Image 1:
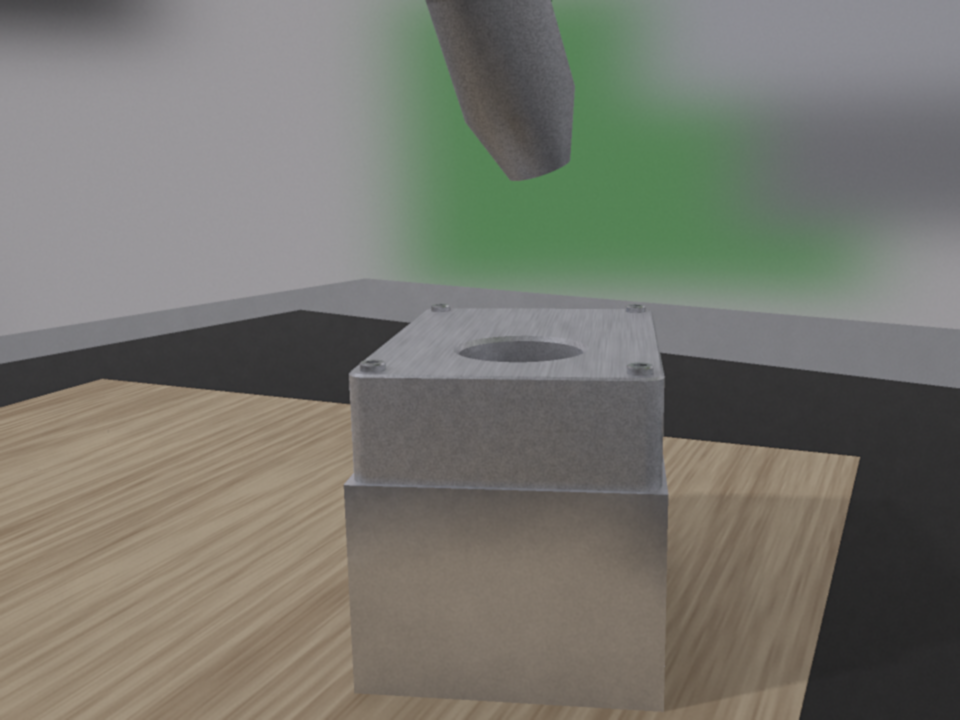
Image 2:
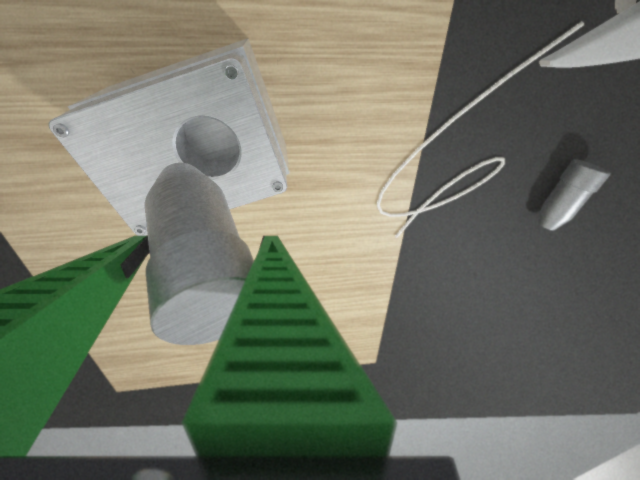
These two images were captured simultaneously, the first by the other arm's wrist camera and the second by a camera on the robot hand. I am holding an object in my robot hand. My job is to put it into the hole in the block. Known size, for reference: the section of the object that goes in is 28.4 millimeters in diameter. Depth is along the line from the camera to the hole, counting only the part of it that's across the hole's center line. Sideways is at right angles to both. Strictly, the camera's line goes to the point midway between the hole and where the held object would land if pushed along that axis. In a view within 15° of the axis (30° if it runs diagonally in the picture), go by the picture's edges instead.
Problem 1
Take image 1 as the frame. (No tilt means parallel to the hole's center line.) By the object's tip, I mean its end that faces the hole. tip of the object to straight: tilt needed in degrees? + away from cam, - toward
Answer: -12°

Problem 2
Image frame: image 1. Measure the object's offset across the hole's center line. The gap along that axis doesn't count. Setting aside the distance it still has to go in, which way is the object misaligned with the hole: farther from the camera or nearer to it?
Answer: Farther

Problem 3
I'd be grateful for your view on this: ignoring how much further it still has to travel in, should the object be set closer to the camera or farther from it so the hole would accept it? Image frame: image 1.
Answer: closer

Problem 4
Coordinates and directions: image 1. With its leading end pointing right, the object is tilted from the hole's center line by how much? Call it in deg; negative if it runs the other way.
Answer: 16

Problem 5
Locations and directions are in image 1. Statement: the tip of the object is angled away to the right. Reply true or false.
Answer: true

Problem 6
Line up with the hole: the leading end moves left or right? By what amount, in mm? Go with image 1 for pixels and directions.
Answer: 5.2 mm left

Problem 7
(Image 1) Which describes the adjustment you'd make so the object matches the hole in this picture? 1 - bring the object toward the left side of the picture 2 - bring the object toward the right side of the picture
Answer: 1

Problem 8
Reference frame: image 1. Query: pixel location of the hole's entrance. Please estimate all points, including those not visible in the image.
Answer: (520, 348)

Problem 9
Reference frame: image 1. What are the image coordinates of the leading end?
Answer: (539, 168)

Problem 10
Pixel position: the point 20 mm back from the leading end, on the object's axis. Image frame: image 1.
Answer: (516, 91)

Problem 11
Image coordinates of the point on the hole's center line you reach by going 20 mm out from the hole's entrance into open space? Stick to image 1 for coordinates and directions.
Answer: (519, 272)

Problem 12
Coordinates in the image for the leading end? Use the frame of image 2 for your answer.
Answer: (181, 179)

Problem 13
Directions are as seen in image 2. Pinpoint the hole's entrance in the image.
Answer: (207, 149)

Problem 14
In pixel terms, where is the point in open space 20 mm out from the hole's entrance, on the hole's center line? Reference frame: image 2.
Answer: (201, 164)

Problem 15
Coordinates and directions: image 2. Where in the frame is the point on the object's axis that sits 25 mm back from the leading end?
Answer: (190, 219)

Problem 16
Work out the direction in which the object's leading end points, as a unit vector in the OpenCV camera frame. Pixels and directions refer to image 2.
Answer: [-0.41, -0.69, 0.60]

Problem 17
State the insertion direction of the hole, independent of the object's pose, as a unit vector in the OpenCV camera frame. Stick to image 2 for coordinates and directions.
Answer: [-0.13, -0.59, 0.79]

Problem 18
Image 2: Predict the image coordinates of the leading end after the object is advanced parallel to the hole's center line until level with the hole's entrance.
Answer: (200, 141)

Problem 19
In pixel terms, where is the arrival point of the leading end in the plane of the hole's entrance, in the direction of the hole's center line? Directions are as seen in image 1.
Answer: (540, 347)
